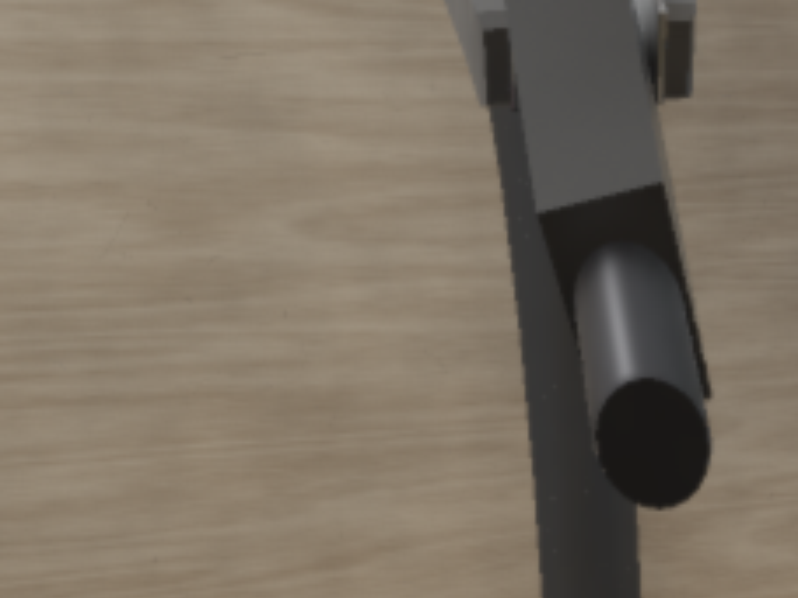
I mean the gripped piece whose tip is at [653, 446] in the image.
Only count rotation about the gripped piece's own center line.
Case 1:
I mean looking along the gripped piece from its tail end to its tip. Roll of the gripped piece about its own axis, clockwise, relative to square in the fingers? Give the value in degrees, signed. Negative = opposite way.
13
